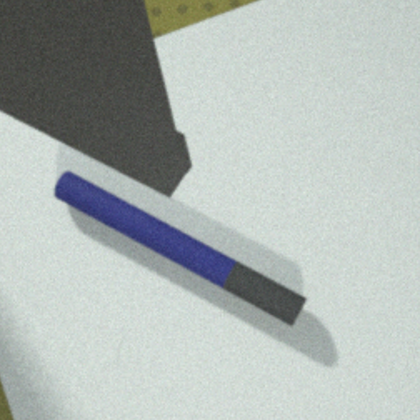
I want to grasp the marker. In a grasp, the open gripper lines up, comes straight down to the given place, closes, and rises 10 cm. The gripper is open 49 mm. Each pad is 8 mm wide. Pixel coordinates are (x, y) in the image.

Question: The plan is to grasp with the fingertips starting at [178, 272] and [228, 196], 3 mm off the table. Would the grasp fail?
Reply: No.
